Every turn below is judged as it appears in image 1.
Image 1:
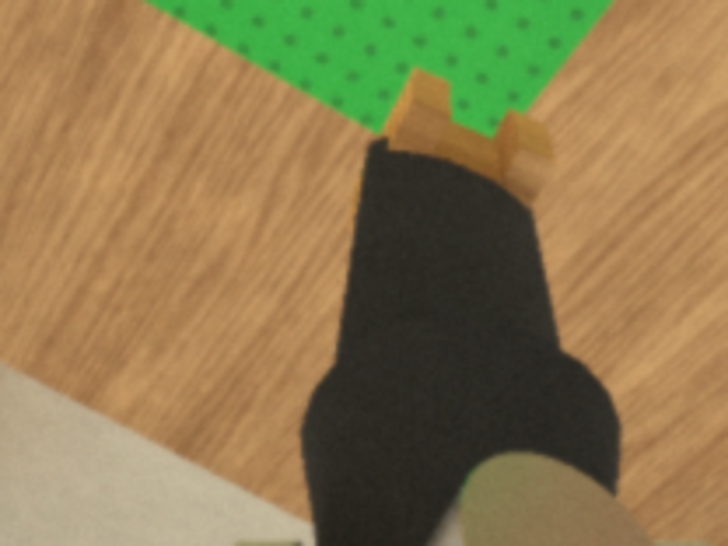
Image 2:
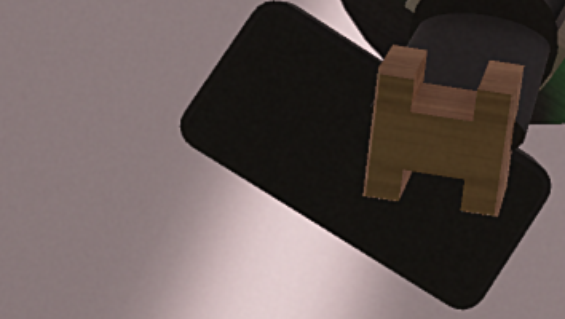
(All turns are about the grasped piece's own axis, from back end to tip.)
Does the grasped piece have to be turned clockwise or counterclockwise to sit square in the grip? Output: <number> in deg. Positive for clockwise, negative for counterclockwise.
-25
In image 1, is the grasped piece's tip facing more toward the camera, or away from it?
Away
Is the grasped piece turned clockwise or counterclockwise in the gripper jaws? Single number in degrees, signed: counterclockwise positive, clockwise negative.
-25
